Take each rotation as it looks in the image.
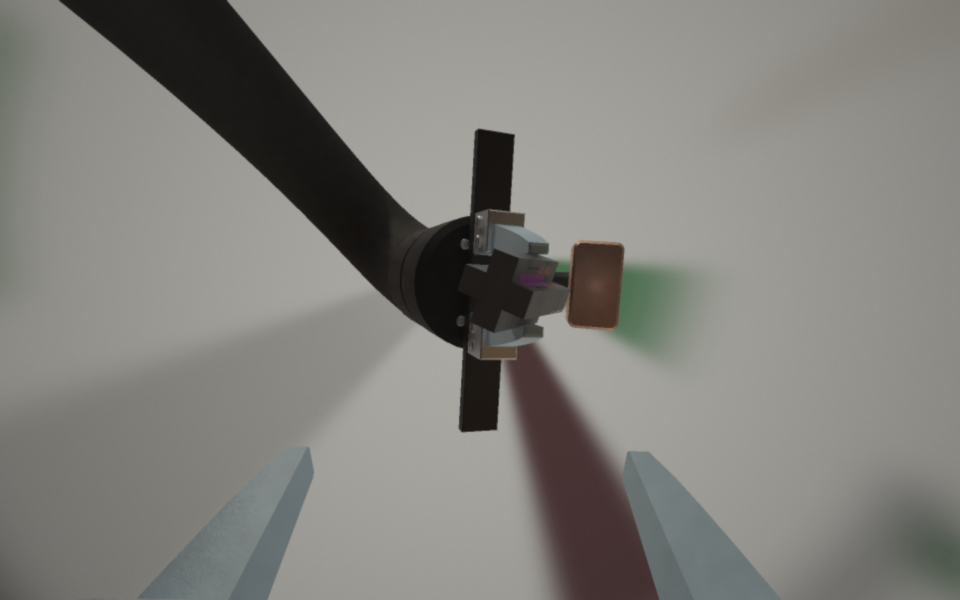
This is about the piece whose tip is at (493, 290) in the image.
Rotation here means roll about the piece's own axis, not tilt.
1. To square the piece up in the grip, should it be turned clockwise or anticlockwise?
anticlockwise
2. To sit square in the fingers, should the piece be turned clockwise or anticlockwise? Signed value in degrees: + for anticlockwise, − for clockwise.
17
